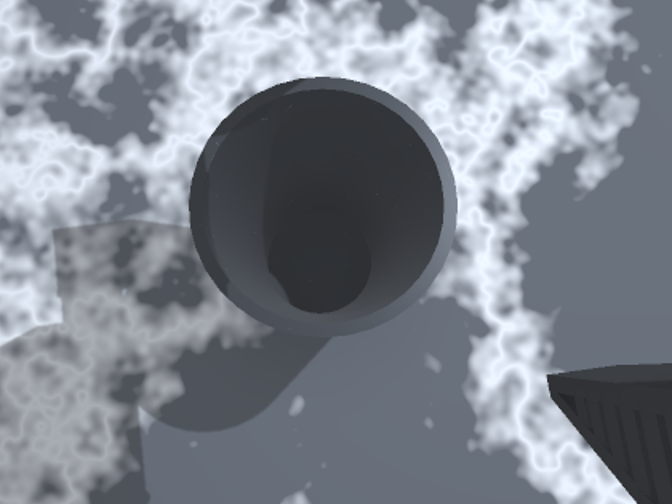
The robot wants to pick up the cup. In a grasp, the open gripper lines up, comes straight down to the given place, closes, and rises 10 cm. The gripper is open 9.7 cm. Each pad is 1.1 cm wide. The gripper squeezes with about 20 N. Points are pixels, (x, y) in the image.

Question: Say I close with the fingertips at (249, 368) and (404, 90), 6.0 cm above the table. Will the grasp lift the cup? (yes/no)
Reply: yes
